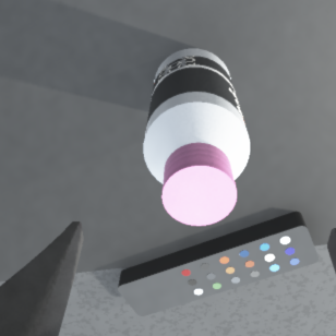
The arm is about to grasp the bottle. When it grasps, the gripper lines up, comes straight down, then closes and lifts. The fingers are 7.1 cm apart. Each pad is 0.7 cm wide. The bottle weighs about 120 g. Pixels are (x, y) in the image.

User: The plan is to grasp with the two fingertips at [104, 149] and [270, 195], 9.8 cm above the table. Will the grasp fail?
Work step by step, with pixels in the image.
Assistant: Way in: clear.
The fingers overlap it by 1.5 cm from their tips.
Width at the pads: 2.7 cm
Once gripped, the pads press on it head-on.
Weight: about 120 g
Center of mass: [194, 121], 0.0 cm horizontally from the middle of where it's gripped
The pads can hold that.
Answer: No
